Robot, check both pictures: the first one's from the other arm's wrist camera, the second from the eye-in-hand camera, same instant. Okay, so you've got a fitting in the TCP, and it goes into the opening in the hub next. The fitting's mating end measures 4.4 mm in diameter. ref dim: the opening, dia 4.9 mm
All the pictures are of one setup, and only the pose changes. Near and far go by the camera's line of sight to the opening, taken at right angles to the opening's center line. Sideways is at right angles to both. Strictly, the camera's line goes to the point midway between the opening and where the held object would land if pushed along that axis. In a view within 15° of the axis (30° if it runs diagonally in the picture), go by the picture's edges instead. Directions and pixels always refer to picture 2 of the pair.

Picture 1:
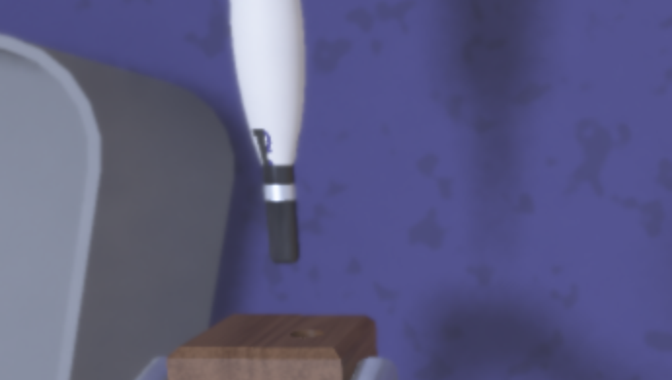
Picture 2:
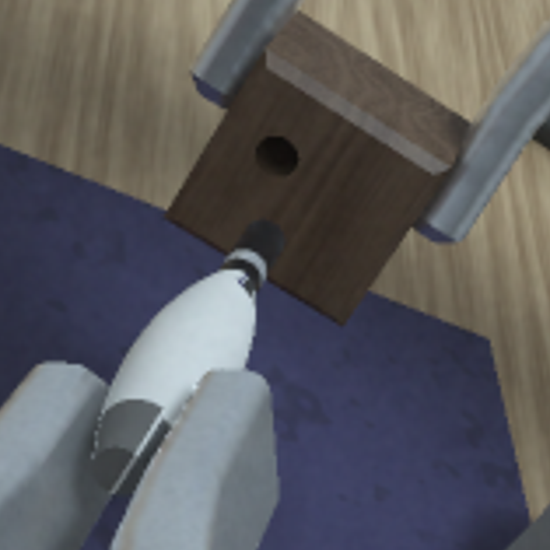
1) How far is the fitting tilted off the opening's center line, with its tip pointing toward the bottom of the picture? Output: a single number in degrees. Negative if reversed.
0
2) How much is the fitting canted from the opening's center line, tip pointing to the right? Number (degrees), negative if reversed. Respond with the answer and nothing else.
-1
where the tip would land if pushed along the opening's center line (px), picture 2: [288, 202]
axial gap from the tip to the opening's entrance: 10.0 mm

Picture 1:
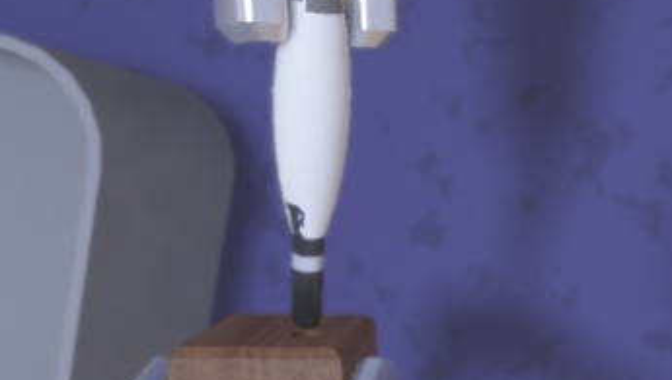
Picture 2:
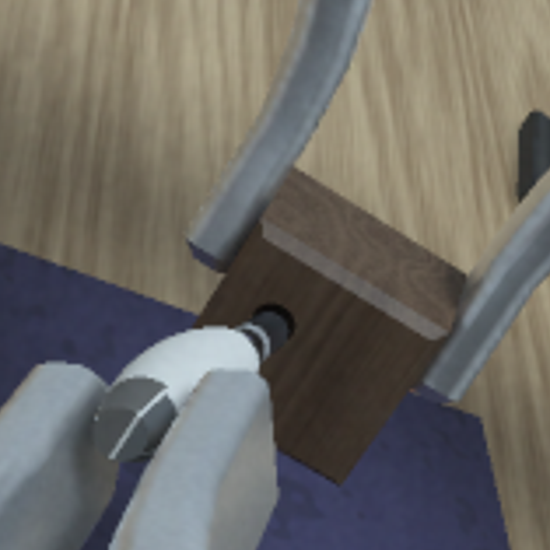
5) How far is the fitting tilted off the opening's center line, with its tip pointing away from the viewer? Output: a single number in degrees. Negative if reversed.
14
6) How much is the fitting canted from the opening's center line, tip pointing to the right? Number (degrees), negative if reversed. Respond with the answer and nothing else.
7
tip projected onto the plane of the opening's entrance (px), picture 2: [273, 324]
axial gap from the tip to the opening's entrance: 1.5 mm

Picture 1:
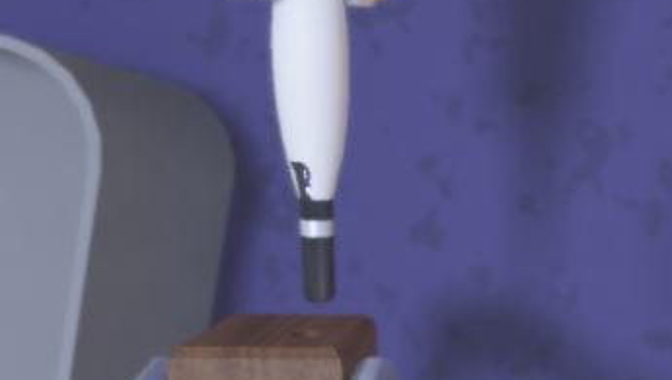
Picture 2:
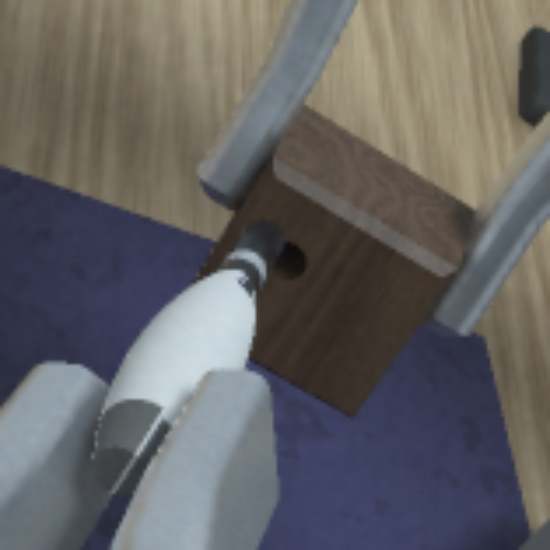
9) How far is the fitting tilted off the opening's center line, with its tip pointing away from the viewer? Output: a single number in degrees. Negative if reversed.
3
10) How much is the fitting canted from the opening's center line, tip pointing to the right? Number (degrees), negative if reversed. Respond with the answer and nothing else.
2
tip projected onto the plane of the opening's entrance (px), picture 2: [279, 212]
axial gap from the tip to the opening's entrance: 6.1 mm

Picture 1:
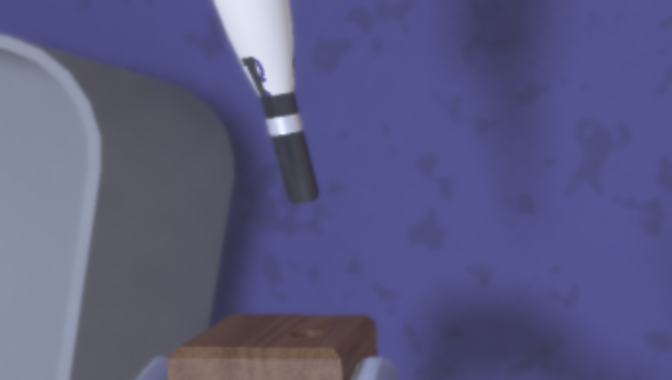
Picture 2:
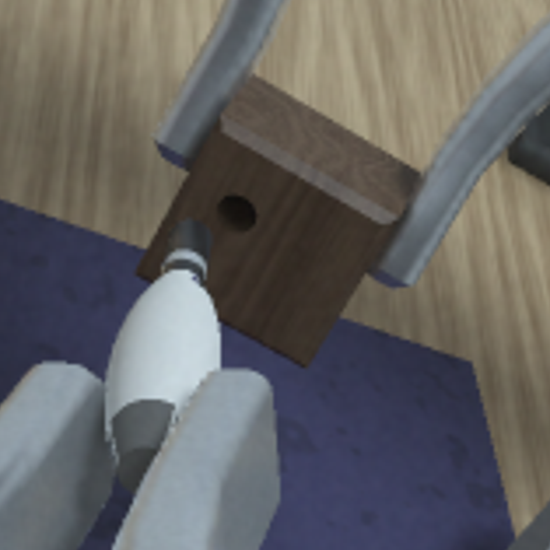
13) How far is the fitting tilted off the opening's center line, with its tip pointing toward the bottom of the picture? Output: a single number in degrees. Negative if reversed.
0
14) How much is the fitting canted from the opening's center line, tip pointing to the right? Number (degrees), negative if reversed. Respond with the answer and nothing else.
-11
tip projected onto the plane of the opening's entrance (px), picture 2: [237, 172]
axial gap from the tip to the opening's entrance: 20.0 mm

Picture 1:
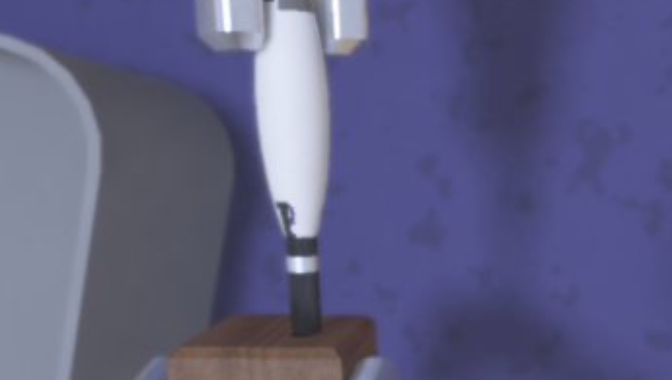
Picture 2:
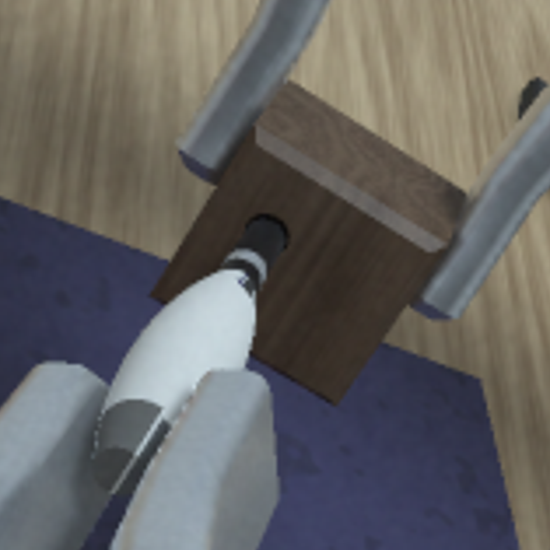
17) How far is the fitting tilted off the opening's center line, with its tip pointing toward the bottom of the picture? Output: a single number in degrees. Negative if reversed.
0
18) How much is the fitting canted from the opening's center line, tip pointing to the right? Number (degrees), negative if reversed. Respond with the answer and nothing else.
0
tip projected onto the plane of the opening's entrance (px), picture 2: [267, 235]
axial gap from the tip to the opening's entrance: 0.2 mm

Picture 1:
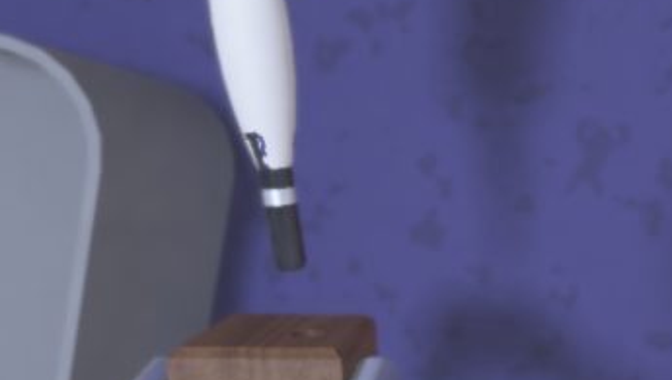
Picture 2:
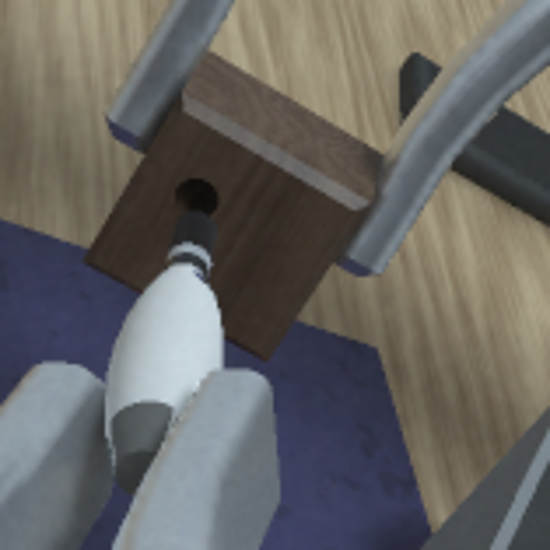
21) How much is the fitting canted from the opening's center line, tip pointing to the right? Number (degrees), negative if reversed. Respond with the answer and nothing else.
-5
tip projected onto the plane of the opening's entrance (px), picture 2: [212, 193]
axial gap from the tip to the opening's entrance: 10.0 mm
